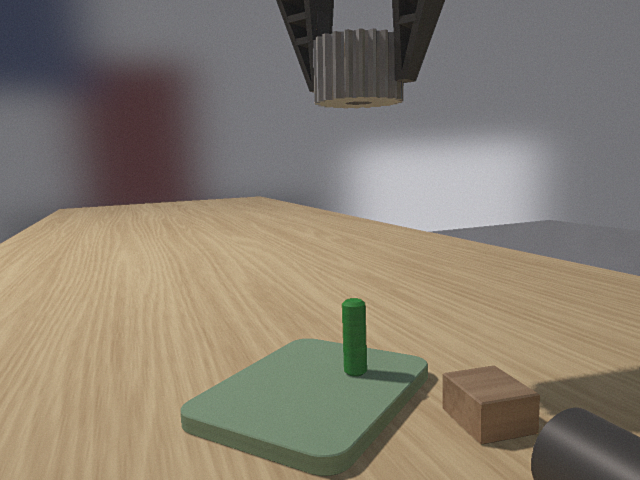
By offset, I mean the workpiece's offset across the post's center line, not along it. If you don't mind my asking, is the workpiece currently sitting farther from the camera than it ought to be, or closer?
farther
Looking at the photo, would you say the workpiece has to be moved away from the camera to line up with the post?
No
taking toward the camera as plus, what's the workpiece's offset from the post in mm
-7.7 mm
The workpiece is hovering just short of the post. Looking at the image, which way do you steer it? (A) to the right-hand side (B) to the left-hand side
B
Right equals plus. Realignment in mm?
-4.3 mm
